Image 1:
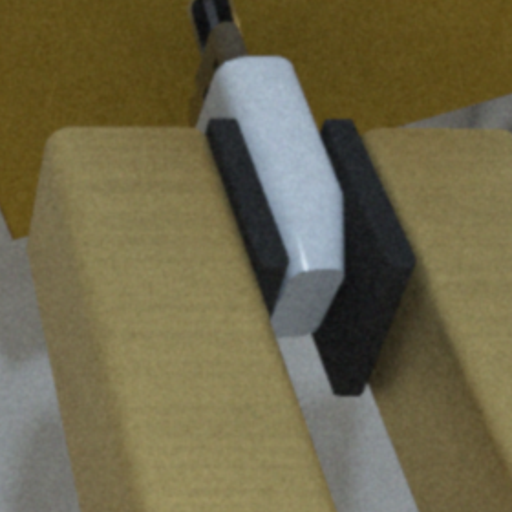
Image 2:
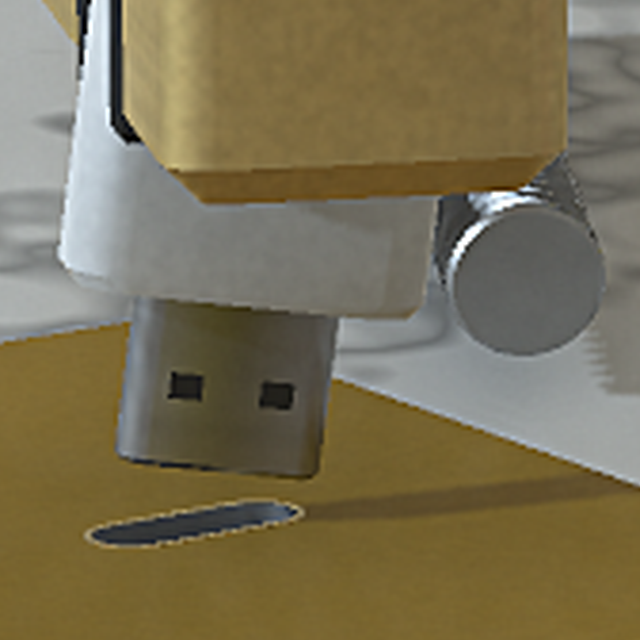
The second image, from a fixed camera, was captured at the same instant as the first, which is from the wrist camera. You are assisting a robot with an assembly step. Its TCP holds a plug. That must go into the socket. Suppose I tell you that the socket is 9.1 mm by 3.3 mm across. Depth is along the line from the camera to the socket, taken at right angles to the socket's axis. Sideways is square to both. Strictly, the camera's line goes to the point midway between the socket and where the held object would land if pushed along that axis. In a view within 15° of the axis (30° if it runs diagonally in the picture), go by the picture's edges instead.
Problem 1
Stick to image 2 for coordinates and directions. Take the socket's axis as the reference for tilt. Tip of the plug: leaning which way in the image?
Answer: Left
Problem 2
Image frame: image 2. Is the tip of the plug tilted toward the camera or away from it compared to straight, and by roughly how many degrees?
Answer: Toward the camera, 4.8°
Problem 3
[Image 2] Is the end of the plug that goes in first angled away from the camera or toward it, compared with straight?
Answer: toward
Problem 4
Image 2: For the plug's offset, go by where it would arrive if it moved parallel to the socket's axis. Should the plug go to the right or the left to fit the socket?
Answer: It should go to the left.
